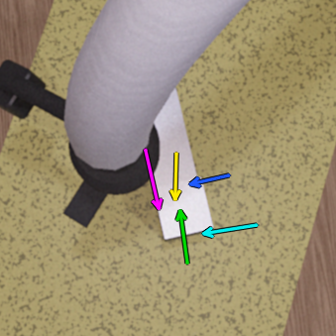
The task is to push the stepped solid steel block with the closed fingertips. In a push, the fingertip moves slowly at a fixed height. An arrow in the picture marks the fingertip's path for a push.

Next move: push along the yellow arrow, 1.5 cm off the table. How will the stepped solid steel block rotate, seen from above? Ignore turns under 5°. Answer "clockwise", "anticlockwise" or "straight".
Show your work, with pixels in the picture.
The push goes from (176, 153) to (175, 199).
In the picture, it goes mostly down.
The center of mass is at (176, 186).
The push's line passes through the center of mass.
Pushing down, through the center of mass, slides it with almost no turn.
Answer: straight
